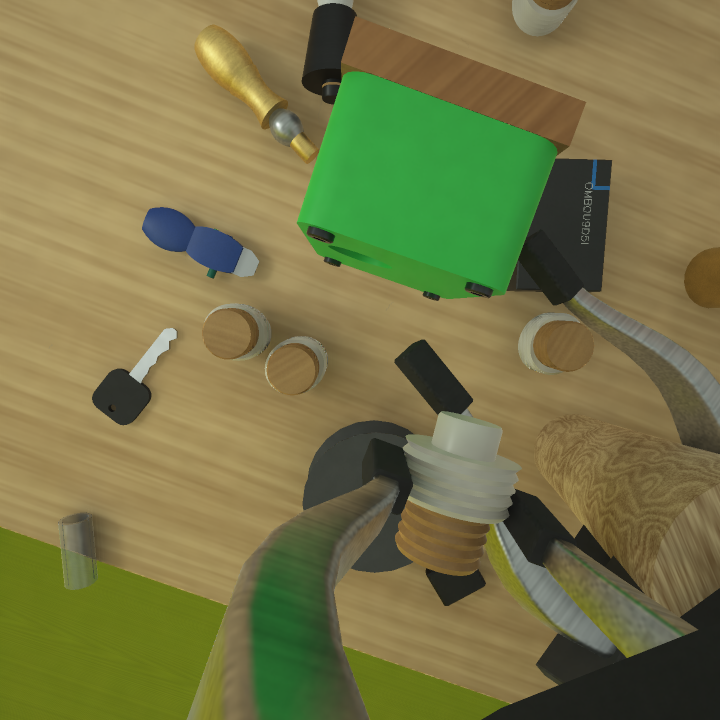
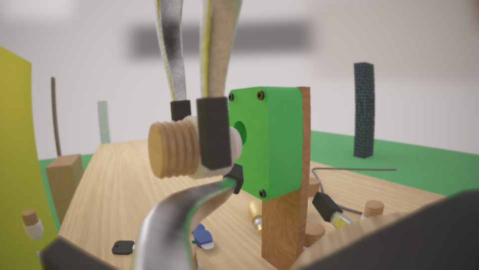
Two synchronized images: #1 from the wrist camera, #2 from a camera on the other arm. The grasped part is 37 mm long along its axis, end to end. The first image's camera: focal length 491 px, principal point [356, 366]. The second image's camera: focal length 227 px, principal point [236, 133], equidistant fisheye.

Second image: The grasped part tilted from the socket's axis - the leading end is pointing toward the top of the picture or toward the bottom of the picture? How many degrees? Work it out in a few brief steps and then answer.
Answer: Leading end at [231, 144]
30 mm back along its center line: [170, 149]
If it were straight, that would be at [169, 153]
The difference has a component of 4.1 px toward the top of the picture
At about 2.46 px/mm, that's 4.1 / 2.46 = 1.7 mm
Its back end leans asin(1.7 / 30) = 3° that way, so its leading end points toward the bottom of the picture
=> 3° down

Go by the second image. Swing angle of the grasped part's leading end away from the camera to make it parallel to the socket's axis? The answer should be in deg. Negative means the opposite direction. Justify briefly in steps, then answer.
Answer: If it were straight, the grasped part would be seen about 61° from end-on
It's seen about 55° from end-on
Its back end leans 61 - 55 = 6° nearer to the camera, so its leading end points further from the camera
=> -6

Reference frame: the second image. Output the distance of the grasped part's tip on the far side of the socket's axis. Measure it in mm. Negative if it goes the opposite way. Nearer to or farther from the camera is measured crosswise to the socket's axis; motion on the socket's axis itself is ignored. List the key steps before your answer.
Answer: The second image: leading end at [231, 144], socket at [239, 133]
The first image: leading end at [470, 419], socket at [360, 257]
Let g be the gap along the axis, d the offset away from the second image's camera, and s the offset downward in the second image
s ≈ 5.5 mm
In the second image it looks 4.4 mm out along the axis: 0.85 g + 0.52 d - 0.01 s = 4.4
In the first image it looks 40.7 mm across the axis (right is positive): -0.98 d + 0.2 s = 40.7
Solving: g = 30.0 mm, d = -40.4 mm
=> -40.4
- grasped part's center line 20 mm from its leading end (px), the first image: [451, 493]
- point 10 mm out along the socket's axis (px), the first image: [347, 294]
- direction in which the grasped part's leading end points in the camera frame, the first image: [0.24, -0.97, -0.04]
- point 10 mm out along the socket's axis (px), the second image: [227, 134]
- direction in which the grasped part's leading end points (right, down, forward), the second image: [0.81, -0.04, 0.59]
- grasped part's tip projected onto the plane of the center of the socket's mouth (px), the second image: [279, 136]
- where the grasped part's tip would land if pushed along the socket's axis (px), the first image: [512, 309]

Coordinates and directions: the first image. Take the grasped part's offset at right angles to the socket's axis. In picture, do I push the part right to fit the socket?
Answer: No

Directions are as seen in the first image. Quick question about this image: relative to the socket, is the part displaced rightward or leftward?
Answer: It's displaced rightward.
